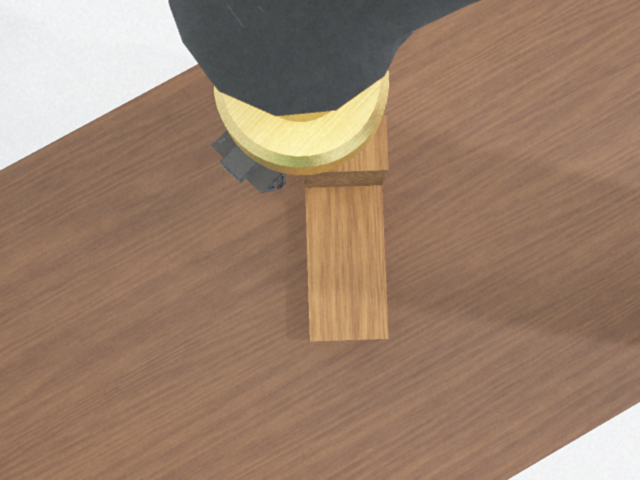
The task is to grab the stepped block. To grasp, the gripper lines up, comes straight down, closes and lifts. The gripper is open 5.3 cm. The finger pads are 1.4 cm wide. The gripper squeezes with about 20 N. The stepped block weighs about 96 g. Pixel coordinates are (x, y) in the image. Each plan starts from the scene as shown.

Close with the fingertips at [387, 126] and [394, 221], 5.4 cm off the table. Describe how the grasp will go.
A finger hits the stepped block on the way in.

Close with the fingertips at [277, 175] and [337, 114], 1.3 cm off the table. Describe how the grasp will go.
It slips out as the fingers close.
